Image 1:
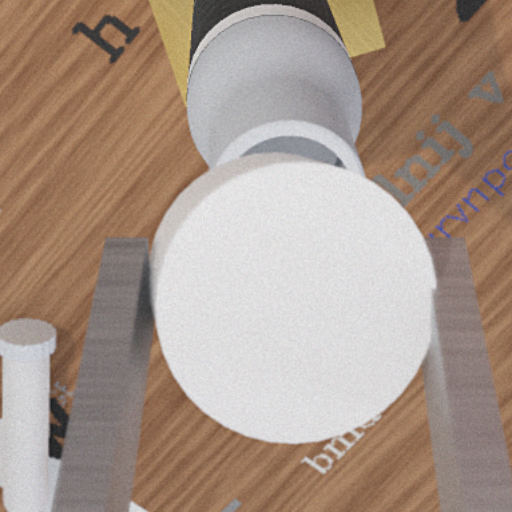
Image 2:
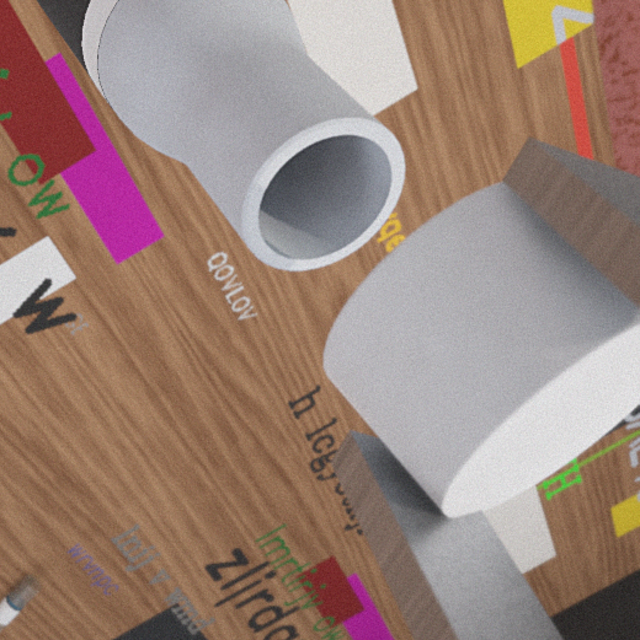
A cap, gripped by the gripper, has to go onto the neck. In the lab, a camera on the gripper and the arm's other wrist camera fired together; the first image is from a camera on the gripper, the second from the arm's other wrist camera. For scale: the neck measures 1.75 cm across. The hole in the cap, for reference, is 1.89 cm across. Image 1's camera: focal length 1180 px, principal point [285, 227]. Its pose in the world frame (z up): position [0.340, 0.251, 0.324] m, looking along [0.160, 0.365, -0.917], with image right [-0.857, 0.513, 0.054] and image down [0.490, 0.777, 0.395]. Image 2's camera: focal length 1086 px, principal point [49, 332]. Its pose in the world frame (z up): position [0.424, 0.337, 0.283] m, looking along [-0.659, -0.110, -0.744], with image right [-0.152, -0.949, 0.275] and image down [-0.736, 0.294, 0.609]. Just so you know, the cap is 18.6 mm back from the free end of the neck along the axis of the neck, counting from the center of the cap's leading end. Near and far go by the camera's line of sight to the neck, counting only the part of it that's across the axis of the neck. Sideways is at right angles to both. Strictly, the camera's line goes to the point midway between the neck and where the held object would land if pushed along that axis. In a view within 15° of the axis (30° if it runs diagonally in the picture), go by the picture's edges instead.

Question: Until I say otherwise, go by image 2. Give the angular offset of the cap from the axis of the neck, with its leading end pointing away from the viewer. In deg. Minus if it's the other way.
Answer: -17
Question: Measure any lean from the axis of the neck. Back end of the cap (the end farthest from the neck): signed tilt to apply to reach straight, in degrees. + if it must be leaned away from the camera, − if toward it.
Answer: -17°
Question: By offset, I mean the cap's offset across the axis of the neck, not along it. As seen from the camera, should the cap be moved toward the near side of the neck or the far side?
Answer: far
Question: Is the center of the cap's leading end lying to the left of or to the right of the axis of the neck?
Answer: right
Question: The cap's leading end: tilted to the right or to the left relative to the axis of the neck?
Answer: left
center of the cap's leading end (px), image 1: [272, 276]
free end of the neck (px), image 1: [288, 197]
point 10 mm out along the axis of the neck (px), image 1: [293, 233]
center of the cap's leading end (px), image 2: [437, 286]
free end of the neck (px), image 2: [325, 199]
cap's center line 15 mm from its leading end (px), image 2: [567, 418]
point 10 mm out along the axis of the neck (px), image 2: [376, 256]
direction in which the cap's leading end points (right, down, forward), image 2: [-0.48, -0.70, 0.53]
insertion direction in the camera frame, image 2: [-0.27, -0.61, 0.74]
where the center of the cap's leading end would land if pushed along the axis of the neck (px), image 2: [333, 175]
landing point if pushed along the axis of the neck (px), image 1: [264, 202]
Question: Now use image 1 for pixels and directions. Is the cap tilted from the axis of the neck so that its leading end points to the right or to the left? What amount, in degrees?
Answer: left, 8°
